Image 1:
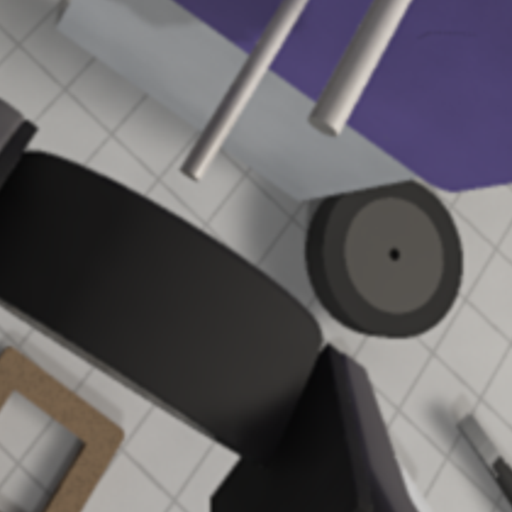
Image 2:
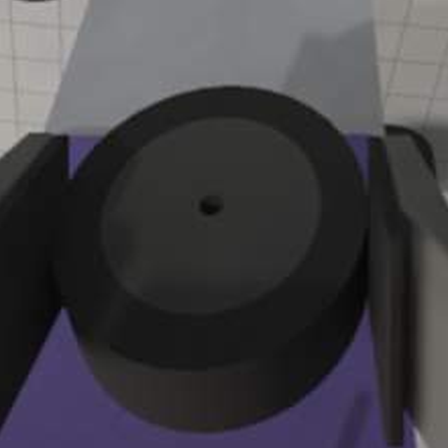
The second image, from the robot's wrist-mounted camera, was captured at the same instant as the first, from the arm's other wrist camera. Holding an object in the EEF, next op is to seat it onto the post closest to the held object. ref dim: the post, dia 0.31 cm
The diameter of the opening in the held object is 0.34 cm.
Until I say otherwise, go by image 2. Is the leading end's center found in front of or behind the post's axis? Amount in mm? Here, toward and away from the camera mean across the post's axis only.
5 mm in front

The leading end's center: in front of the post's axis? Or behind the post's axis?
In front

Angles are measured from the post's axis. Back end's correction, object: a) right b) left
a

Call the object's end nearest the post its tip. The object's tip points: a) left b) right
b

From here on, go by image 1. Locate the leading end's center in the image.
[167, 243]

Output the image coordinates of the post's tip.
[189, 175]

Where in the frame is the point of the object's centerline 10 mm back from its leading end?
[124, 322]

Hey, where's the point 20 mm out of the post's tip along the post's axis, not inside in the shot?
[102, 318]

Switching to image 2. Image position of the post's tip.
[237, 273]

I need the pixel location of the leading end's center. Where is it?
[223, 271]

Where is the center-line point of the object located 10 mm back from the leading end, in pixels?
[215, 228]

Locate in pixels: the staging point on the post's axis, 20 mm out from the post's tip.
[229, 191]

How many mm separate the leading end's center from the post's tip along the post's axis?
9 mm

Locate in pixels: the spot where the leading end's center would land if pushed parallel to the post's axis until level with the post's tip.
[227, 308]

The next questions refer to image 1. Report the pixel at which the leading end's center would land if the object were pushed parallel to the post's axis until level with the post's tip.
[207, 176]
